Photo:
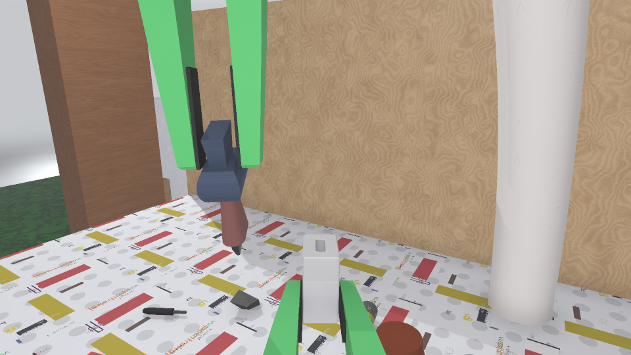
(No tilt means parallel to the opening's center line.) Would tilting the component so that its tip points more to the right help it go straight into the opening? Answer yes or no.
no
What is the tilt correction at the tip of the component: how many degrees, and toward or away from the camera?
18° toward the camera
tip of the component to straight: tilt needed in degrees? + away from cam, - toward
-18°
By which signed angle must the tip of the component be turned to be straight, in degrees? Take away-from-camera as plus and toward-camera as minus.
-18°
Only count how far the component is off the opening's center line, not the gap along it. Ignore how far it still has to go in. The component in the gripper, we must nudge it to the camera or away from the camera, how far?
Away from the camera, 7.4 mm.
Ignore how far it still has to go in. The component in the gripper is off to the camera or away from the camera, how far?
To the camera, 7.4 mm.
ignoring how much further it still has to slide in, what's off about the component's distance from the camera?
it's too close
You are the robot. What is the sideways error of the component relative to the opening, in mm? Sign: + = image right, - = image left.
-29.7 mm
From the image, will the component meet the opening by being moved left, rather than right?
No
